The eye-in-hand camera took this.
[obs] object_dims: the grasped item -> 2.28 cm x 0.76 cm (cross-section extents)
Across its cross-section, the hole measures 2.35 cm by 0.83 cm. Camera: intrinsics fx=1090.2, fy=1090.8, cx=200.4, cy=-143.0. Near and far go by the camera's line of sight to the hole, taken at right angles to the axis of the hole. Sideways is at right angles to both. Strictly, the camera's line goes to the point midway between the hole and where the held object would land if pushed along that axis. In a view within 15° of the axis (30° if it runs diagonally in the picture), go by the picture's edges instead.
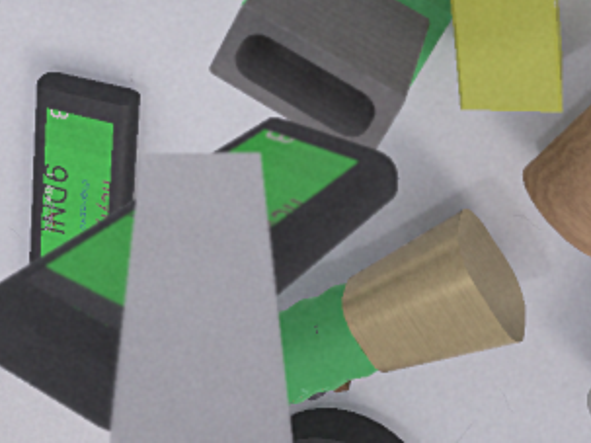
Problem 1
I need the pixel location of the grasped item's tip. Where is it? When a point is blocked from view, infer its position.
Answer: (328, 157)

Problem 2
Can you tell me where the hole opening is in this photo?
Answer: (303, 85)

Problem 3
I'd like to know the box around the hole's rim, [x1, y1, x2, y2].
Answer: [235, 34, 375, 136]

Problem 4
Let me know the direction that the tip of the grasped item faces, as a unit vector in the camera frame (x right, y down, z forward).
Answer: [0.62, -0.17, 0.77]

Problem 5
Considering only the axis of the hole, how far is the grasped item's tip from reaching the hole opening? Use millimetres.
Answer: 14.1 mm

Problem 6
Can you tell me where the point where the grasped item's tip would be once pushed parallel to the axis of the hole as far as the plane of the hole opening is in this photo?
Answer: (346, 113)

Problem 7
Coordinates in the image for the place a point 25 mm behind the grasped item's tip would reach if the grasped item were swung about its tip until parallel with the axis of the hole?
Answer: (287, 254)

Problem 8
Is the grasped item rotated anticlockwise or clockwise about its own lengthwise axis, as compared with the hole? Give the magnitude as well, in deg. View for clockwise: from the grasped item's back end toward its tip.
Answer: 26 degrees anticlockwise

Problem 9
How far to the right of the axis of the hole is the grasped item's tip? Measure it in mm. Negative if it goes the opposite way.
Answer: 7.8

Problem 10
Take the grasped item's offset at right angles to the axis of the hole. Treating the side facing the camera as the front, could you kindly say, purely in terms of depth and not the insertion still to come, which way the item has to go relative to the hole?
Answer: Toward the front

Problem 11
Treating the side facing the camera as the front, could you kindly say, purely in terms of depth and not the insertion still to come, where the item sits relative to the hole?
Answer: Behind it
